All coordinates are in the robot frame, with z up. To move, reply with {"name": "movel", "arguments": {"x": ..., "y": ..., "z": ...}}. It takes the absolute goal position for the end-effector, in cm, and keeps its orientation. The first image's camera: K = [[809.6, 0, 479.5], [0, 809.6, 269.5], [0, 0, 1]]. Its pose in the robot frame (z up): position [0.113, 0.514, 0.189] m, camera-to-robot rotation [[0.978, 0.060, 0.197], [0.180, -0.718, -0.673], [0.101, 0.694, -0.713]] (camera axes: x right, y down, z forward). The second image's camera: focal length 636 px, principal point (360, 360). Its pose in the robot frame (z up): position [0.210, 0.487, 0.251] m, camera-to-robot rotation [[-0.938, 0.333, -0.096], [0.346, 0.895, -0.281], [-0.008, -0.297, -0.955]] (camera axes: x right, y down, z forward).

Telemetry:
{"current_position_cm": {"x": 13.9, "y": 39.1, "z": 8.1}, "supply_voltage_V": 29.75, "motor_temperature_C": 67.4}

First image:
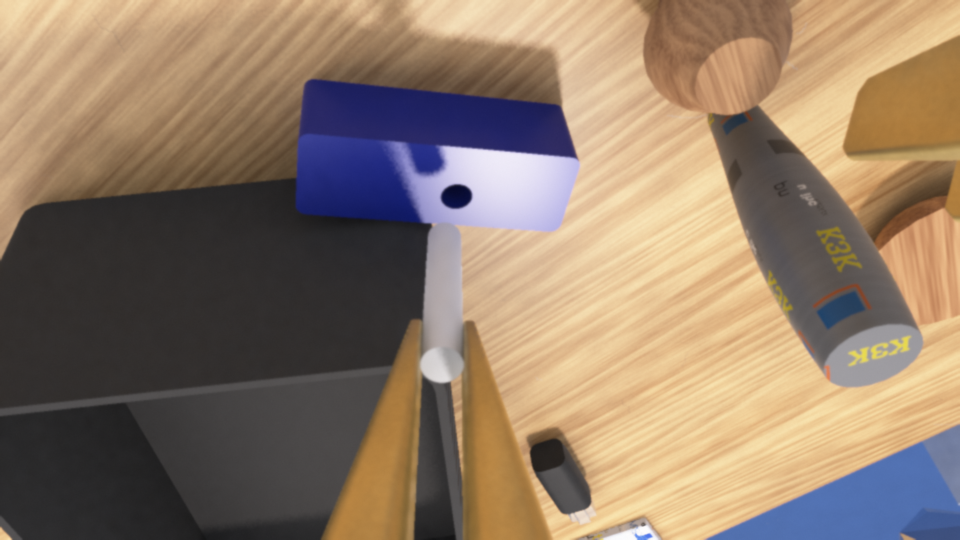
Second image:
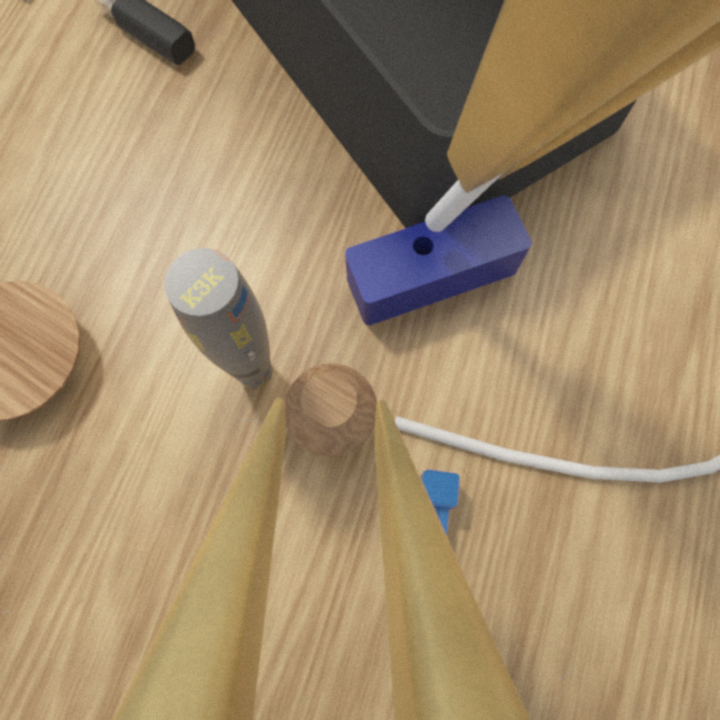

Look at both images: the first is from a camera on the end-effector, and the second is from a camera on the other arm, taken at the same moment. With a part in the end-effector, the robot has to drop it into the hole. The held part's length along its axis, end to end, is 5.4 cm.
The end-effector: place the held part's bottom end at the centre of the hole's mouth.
{"name": "movel", "arguments": {"x": 14.3, "y": 39.2, "z": 6.6}}
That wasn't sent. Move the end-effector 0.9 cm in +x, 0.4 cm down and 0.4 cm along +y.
{"name": "movel", "arguments": {"x": 14.8, "y": 39.5, "z": 7.7}}
